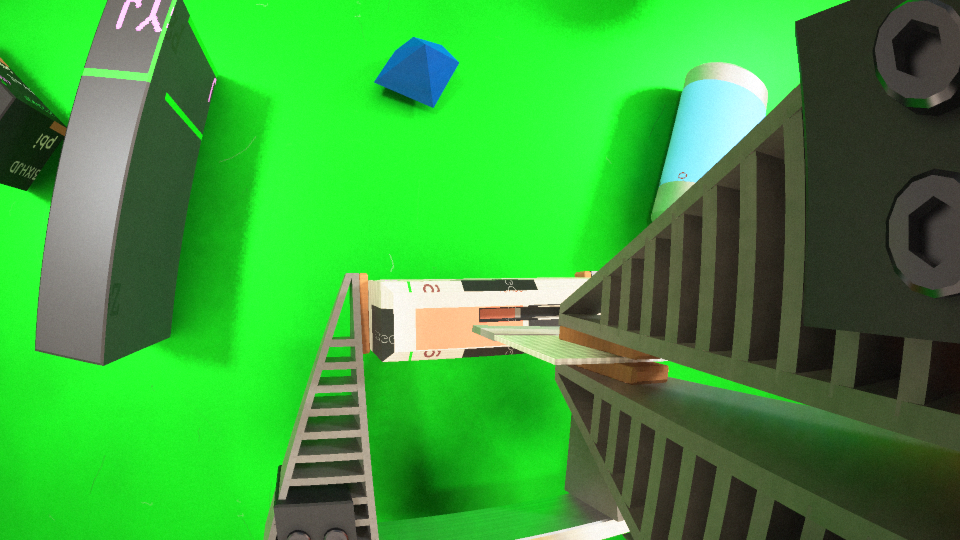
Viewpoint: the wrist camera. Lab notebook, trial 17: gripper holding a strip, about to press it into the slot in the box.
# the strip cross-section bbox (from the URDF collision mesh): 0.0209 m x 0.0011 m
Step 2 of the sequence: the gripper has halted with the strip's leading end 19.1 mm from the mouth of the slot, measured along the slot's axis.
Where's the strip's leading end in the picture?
(531, 329)

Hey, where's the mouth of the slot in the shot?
(530, 313)

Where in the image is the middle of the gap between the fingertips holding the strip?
(573, 342)

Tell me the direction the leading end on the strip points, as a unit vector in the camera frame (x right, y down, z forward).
[-0.33, -0.03, 0.94]

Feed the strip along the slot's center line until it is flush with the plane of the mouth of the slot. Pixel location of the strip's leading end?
(491, 320)

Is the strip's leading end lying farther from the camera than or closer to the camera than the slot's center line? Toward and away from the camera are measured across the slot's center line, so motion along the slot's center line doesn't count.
closer

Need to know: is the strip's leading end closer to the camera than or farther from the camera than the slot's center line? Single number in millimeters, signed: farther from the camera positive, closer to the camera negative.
-8.4

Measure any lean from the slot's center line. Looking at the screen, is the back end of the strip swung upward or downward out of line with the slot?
downward

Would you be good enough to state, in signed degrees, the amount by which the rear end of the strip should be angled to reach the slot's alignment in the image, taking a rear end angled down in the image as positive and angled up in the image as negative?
-2°

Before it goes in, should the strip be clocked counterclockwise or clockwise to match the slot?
counterclockwise

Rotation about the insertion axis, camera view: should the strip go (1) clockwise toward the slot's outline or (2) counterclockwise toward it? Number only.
2

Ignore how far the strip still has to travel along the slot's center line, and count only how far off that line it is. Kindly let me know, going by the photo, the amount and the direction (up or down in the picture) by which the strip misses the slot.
Down, 3.0 mm

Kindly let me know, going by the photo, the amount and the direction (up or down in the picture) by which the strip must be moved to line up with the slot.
Up, 3.0 mm
